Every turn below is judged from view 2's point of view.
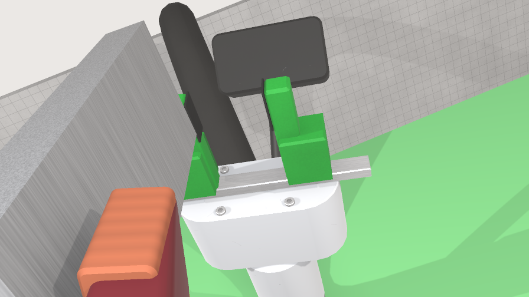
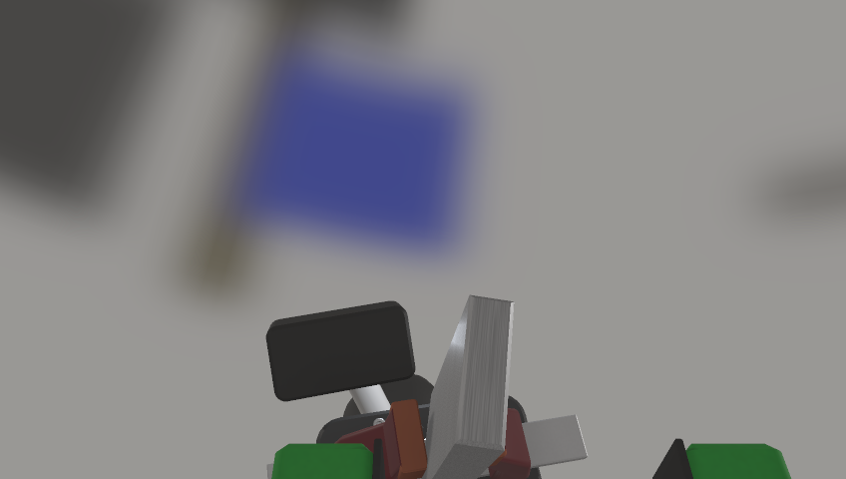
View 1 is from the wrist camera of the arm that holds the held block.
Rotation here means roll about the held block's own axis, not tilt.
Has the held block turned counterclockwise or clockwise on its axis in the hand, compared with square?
Clockwise
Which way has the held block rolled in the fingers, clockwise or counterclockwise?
Clockwise
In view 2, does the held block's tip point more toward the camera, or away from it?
Toward
